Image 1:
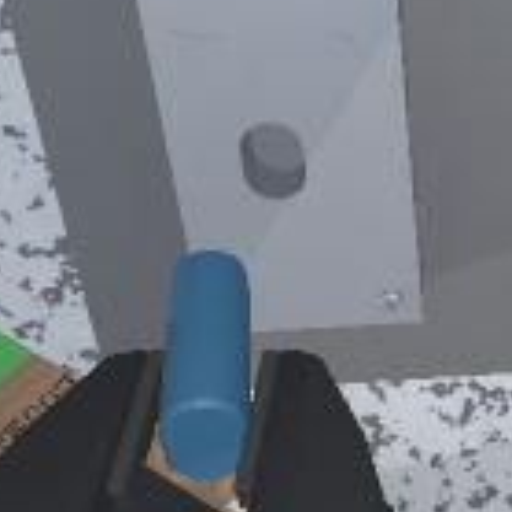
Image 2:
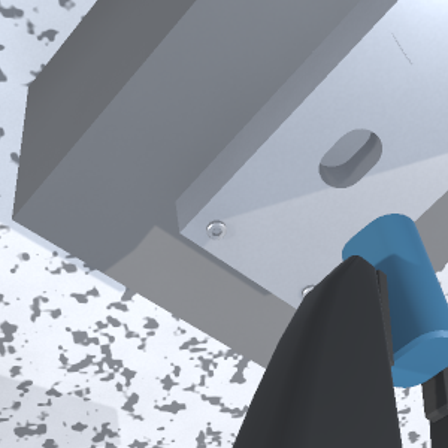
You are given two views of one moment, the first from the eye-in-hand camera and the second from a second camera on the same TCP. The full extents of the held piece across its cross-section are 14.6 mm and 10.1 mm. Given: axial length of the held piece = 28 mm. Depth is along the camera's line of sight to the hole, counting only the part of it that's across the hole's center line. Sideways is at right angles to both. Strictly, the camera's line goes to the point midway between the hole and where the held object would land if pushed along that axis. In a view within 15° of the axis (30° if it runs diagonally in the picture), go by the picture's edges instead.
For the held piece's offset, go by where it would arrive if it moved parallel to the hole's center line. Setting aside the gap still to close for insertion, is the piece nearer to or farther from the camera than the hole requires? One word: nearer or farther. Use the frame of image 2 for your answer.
nearer

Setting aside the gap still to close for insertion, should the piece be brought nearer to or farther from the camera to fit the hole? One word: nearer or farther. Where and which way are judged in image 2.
farther

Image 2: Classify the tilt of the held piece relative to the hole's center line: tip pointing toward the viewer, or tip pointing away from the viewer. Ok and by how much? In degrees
Toward, 9°

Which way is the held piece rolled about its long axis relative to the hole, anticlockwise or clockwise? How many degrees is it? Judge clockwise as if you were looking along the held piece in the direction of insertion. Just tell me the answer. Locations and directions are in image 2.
Clockwise, 1°

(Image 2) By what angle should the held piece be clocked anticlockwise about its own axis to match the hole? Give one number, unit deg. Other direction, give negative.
1
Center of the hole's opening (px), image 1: [273, 161]
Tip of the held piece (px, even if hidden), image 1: [211, 286]
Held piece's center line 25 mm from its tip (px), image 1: [206, 423]
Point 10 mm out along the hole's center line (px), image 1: [265, 193]
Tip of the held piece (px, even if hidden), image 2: [377, 240]
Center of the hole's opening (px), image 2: [350, 159]
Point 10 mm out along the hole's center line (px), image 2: [361, 183]
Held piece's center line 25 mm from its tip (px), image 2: [416, 346]
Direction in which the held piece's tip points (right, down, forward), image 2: [-0.20, -0.73, 0.65]
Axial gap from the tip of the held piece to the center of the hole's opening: 34.6 mm
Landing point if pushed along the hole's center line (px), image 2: [337, 148]
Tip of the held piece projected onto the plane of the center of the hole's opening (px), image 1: [249, 162]

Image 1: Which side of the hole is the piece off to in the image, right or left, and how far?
Left, 3.8 mm

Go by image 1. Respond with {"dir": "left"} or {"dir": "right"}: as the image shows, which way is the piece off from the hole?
{"dir": "left"}
